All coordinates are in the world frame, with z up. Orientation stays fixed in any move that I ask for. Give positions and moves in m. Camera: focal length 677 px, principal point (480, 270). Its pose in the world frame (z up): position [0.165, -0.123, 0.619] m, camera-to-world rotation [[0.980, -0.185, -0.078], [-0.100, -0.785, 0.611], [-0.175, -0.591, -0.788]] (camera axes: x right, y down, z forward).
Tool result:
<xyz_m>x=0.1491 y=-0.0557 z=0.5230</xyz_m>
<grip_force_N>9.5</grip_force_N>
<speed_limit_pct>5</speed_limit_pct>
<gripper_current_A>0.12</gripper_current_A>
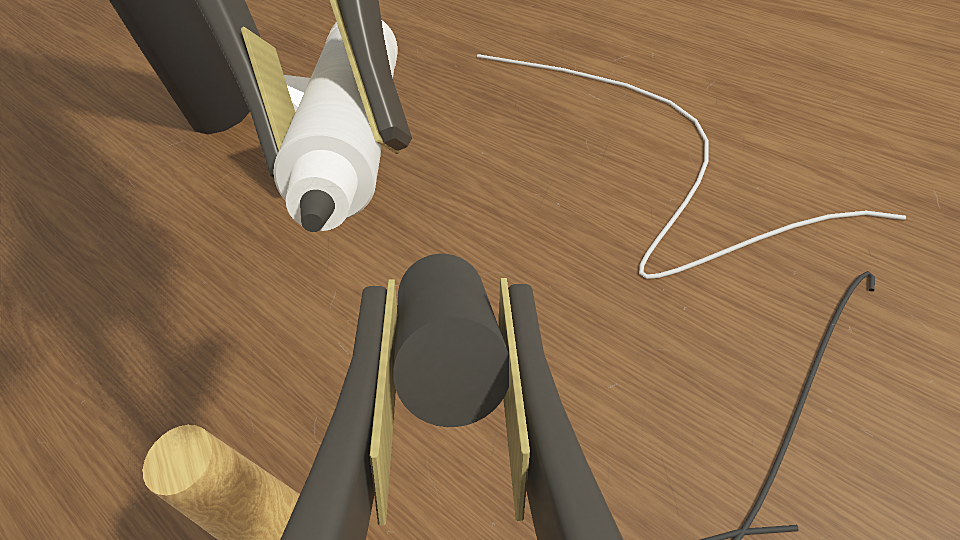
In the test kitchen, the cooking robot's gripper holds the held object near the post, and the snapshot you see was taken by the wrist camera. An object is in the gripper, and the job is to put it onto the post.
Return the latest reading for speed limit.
5%
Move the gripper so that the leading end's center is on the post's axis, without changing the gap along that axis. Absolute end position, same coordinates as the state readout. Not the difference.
x=0.1286 y=-0.0500 z=0.5424
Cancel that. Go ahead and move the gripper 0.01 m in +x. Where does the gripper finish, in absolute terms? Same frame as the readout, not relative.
x=0.1591 y=-0.0557 z=0.5230
